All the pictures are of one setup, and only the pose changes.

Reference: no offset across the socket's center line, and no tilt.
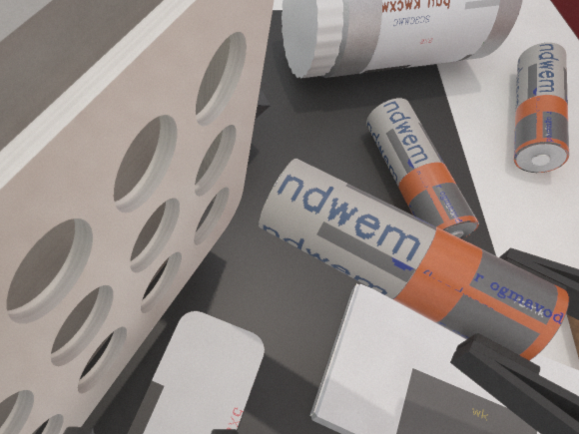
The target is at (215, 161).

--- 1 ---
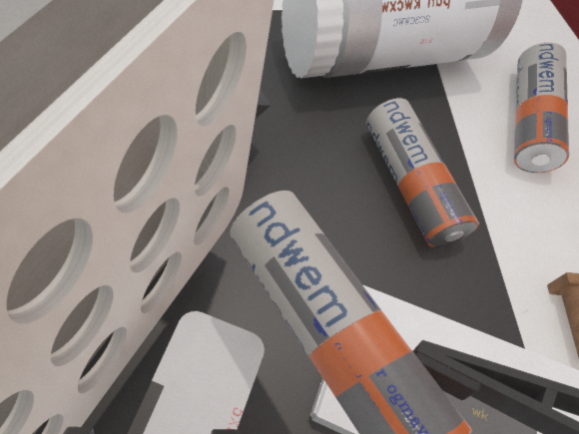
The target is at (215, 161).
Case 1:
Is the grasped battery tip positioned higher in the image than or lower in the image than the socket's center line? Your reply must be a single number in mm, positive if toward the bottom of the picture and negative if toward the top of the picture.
7.4

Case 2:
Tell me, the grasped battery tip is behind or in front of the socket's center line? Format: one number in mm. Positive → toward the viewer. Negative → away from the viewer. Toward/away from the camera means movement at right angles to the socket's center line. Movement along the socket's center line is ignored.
-1.8

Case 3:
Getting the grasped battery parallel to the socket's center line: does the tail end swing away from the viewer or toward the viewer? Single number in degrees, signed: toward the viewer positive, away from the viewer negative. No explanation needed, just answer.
-17
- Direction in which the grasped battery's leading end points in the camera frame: [-0.47, -0.78, 0.42]

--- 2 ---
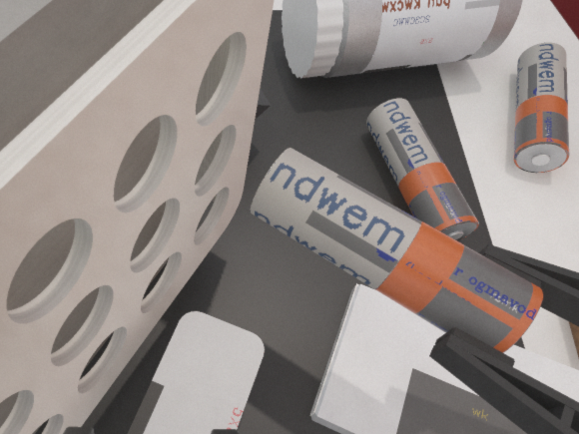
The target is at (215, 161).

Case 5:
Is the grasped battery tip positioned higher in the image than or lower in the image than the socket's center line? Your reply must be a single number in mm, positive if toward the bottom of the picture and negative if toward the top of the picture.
-2.1

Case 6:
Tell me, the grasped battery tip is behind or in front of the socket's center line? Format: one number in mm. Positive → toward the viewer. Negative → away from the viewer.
-2.7

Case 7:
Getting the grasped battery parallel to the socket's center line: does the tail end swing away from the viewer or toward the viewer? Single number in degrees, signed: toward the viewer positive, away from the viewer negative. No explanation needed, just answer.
0
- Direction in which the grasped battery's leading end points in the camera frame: [-0.81, -0.53, 0.25]

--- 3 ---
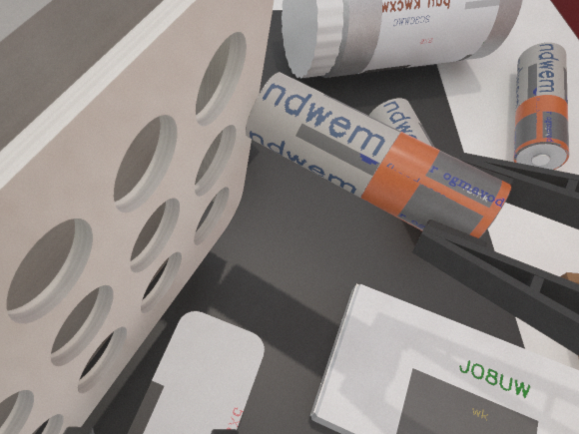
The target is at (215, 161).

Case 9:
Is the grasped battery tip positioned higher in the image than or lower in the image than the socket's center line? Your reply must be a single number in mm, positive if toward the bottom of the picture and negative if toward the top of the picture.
-20.3

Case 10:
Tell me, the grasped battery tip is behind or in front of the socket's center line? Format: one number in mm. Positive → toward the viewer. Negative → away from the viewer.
-17.0
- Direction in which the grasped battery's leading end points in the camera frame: [-0.82, -0.51, 0.26]

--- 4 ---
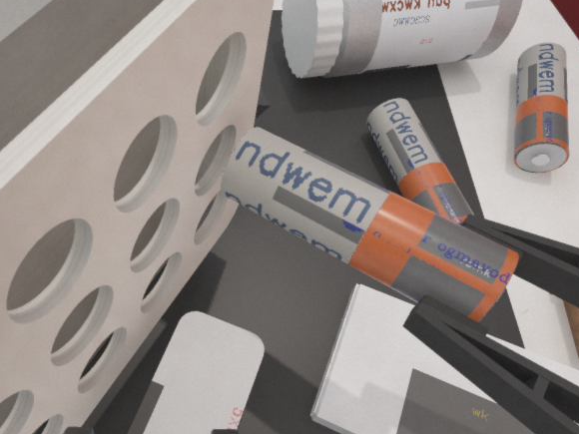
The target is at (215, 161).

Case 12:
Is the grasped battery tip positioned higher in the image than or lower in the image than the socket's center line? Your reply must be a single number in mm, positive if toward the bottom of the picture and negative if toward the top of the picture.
-3.1

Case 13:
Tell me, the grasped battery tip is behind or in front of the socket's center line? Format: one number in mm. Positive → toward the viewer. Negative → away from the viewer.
-0.5

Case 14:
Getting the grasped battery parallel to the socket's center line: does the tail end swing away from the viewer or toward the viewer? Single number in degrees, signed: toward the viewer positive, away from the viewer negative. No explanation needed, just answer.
-4
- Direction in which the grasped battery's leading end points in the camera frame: [-0.81, -0.49, 0.32]
